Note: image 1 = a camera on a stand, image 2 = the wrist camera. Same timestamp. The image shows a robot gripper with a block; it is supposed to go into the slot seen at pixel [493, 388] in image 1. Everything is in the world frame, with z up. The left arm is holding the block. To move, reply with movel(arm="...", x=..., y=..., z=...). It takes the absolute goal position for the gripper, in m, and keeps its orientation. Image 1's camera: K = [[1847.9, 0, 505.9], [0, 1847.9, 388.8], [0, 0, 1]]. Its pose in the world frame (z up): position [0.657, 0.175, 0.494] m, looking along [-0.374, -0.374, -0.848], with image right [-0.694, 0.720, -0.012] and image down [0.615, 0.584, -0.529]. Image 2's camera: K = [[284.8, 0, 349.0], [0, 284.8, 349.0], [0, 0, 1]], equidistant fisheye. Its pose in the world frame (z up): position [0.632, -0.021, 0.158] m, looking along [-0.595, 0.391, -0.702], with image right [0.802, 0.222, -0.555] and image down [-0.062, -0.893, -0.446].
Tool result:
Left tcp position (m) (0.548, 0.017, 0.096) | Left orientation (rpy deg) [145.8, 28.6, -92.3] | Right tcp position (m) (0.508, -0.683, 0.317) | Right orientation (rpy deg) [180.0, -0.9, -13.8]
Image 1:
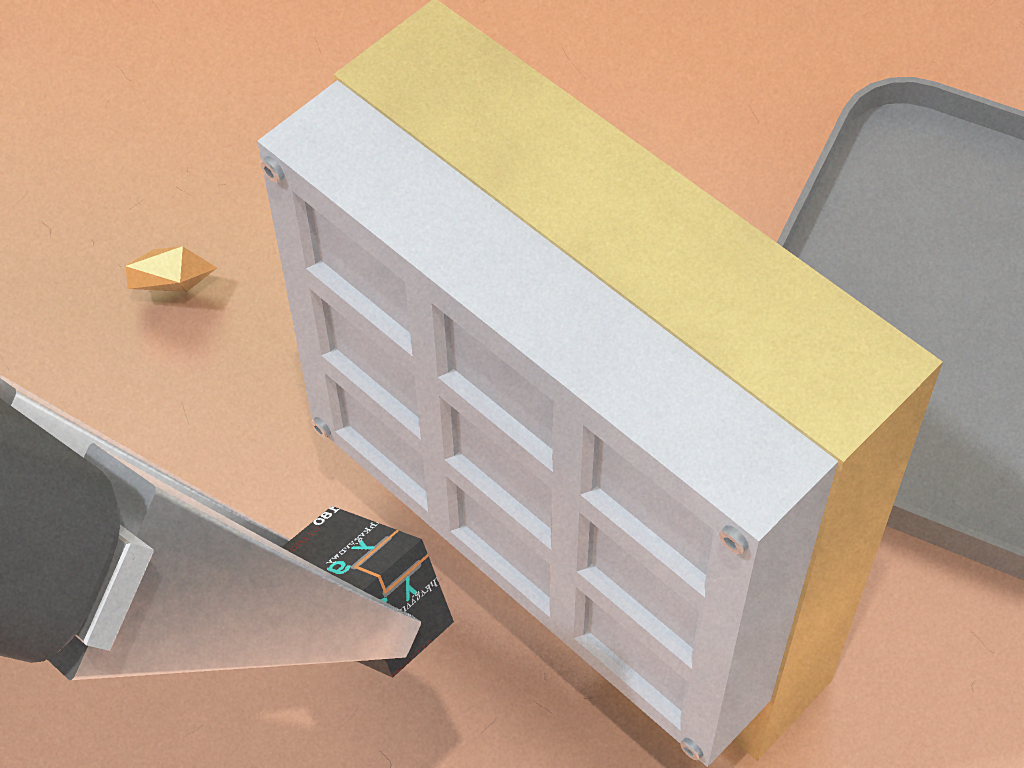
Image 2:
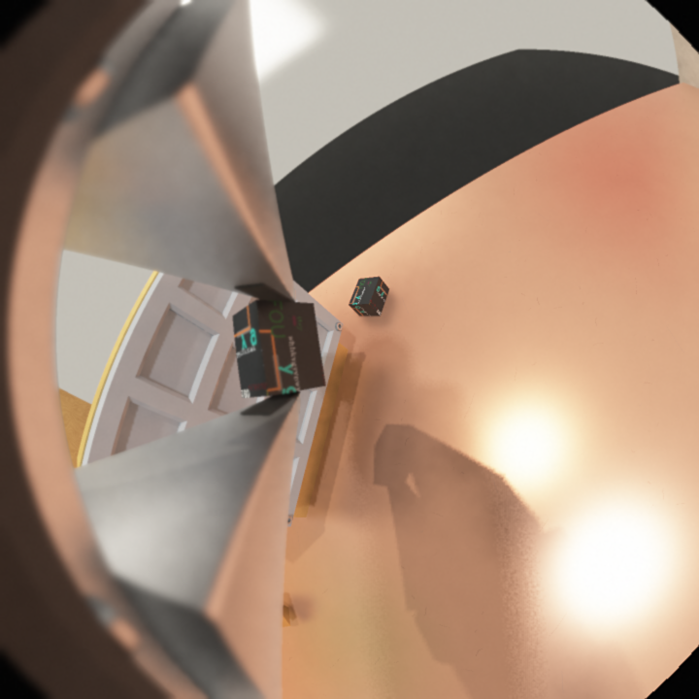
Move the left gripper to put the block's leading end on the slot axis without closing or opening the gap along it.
movel(arm="left", x=0.548, y=0.010, z=0.117)
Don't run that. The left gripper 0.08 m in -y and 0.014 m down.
movel(arm="left", x=0.548, y=-0.063, z=0.082)
